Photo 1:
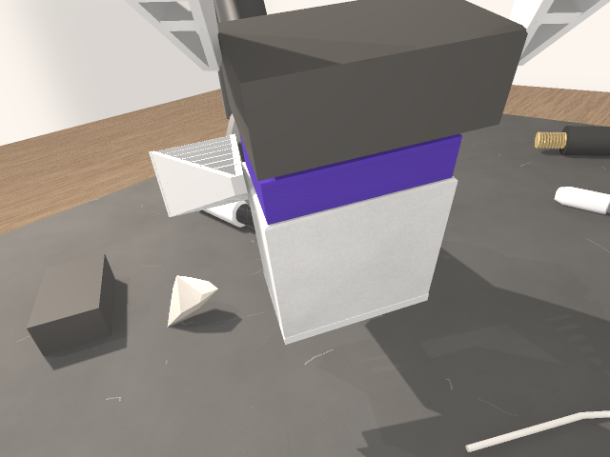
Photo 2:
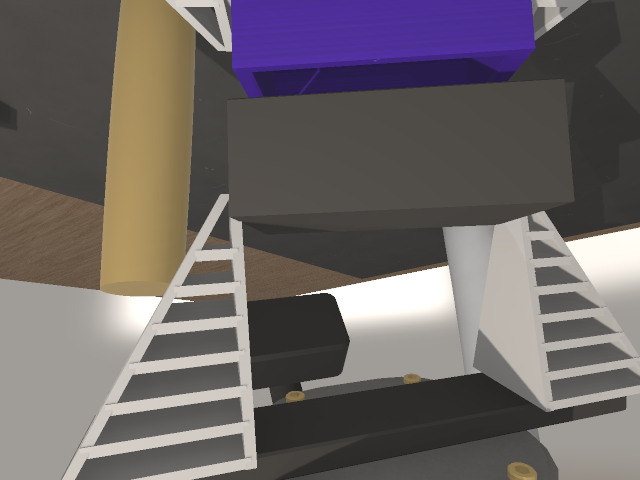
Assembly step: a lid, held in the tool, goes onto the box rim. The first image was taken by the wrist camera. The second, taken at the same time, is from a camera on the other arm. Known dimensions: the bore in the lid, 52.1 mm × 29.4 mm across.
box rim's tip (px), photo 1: (344, 129)
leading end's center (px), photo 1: (355, 116)
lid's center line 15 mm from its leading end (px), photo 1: (356, 53)
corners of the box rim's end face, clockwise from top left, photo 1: (237, 124), (407, 88), (462, 135), (260, 184)
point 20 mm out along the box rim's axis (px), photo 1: (344, 50)
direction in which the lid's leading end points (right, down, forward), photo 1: [0.06, 0.71, 0.70]
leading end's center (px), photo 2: (382, 123)
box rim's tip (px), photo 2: (374, 94)
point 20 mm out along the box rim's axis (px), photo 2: (379, 191)
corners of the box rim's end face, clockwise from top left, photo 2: (232, 68), (535, 48), (480, 113), (264, 125)
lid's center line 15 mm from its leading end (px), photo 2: (386, 193)
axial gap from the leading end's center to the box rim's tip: 5.1 mm
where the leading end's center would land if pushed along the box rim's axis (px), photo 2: (381, 100)
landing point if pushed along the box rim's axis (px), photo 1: (354, 134)
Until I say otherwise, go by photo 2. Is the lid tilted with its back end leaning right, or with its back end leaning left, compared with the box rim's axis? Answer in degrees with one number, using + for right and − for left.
0.0
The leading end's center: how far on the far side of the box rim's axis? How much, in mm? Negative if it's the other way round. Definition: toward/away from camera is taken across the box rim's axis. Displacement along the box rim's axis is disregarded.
3.2
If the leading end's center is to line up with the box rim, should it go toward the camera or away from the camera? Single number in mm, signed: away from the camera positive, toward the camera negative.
-3.2
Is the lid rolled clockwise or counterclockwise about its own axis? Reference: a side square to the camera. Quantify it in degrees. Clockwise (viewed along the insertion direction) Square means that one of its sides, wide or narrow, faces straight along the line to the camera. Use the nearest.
5.9° clockwise
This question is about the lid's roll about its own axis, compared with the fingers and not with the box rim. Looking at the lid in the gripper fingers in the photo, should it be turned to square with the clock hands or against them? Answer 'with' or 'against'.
with
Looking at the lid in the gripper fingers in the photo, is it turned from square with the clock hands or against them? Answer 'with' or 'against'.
against
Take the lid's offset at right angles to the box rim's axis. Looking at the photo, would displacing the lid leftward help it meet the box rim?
Yes
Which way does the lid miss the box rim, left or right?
right
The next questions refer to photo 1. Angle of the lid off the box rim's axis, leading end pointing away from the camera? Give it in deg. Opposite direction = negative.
0.0
